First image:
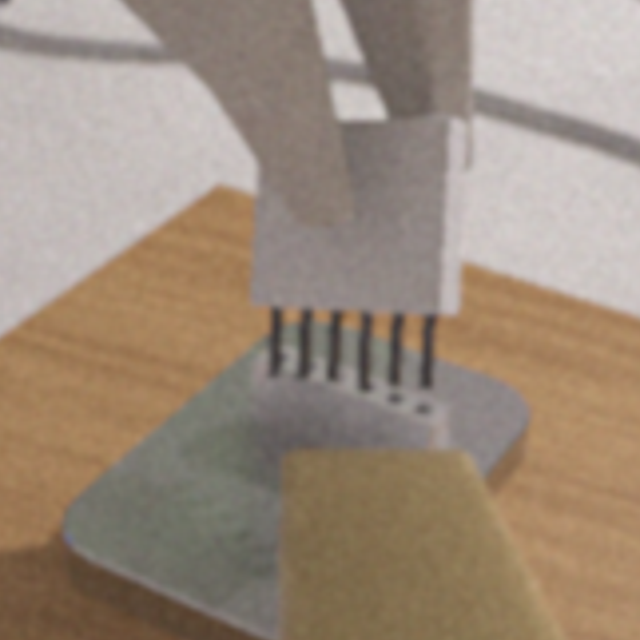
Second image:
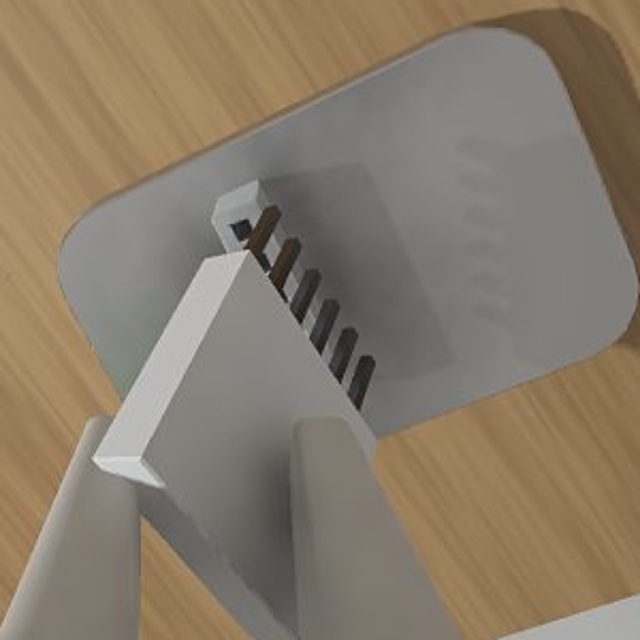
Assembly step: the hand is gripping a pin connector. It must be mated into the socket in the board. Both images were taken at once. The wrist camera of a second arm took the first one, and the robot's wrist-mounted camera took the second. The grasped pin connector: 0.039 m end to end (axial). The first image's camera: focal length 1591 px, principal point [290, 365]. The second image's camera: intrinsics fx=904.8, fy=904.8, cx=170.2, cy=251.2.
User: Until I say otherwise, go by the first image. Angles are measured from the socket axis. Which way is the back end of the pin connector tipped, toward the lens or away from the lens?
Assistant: Away from the lens

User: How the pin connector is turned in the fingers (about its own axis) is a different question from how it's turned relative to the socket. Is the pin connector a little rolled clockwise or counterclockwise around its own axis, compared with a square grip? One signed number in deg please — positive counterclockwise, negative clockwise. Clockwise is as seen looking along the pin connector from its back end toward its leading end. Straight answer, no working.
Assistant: 35

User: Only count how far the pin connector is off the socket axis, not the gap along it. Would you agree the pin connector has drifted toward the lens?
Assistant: Yes

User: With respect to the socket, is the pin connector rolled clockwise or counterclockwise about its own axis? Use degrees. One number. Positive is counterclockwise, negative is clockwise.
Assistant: 0

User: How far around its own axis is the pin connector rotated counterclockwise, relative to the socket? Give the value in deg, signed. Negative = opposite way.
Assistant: 0
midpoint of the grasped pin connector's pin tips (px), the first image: [348, 383]
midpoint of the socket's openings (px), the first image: [350, 381]
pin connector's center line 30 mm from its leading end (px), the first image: [358, 180]
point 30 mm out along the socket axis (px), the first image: [362, 208]
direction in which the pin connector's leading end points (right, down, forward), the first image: [-0.05, 1.00, 0.03]
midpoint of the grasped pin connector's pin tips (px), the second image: [323, 288]
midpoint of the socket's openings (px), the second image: [286, 316]
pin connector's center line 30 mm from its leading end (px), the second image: [238, 489]
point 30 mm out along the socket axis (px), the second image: [285, 423]
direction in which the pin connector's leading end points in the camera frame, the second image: [0.40, -0.66, 0.64]
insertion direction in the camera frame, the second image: [0.12, -0.29, 0.95]
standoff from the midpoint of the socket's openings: 4 mm
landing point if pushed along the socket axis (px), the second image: [321, 277]
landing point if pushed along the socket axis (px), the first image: [346, 407]

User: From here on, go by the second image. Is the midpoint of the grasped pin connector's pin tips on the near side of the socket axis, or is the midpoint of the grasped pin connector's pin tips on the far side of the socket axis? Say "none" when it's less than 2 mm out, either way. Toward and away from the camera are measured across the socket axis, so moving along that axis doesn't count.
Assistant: near side

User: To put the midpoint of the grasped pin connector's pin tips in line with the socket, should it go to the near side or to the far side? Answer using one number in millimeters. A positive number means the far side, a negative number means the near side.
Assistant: 5
